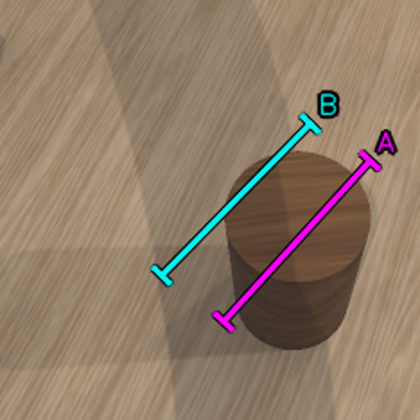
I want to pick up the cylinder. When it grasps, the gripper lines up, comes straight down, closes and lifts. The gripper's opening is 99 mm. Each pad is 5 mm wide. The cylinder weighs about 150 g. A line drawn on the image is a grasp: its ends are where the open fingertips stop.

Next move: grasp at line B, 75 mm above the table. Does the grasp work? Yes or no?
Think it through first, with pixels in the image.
Open fingertips: (161, 275) and (310, 123)
Way in: clear.
The fingers overlap it by 20 mm from their tips.
They meet a corner or a slope.
That's too steep for friction to hold.
Answer: No
